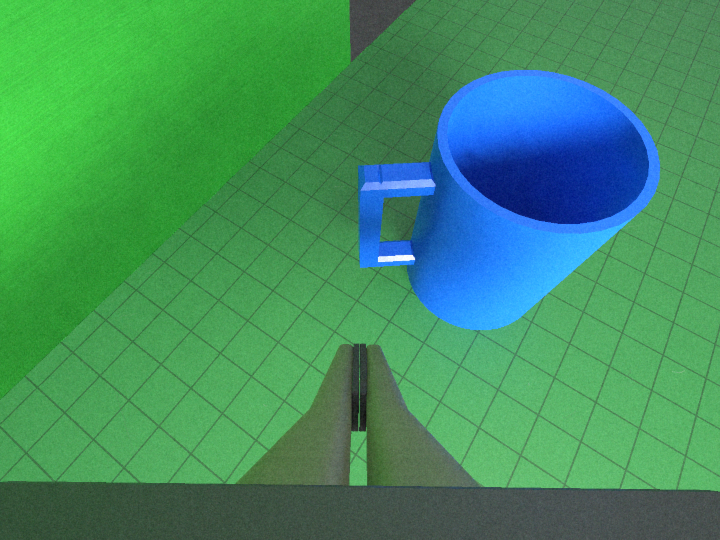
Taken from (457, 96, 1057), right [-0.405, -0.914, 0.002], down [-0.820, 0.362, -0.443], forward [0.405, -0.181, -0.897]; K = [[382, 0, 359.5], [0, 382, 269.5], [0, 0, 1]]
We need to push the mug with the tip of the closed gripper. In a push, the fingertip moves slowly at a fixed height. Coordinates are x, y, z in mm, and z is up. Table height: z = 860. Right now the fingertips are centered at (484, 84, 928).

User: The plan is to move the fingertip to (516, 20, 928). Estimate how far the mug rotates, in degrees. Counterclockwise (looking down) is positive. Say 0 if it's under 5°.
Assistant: 0

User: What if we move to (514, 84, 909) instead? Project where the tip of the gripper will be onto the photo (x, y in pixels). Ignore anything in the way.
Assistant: (330, 305)

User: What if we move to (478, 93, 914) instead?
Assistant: (343, 396)

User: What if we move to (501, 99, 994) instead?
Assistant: (255, 235)

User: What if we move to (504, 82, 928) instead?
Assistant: (343, 308)
